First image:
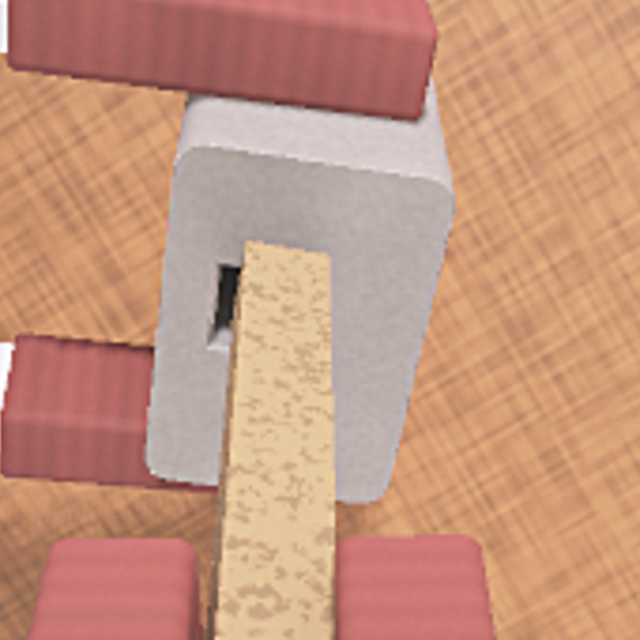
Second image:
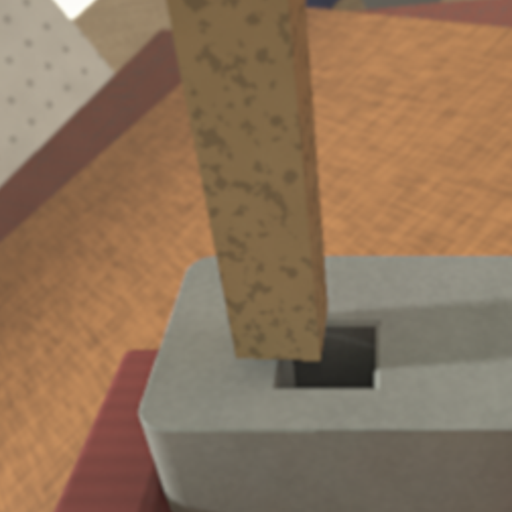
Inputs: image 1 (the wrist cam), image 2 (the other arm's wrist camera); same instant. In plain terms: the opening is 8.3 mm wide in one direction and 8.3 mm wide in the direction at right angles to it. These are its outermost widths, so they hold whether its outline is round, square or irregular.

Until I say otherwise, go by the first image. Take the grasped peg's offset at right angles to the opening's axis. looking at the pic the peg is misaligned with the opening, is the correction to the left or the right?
to the left
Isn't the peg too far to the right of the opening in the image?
Yes
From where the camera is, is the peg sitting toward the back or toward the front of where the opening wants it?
front
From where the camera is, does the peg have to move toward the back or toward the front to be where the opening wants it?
back
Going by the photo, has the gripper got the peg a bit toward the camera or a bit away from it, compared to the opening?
A bit toward the camera, 3.9 mm.
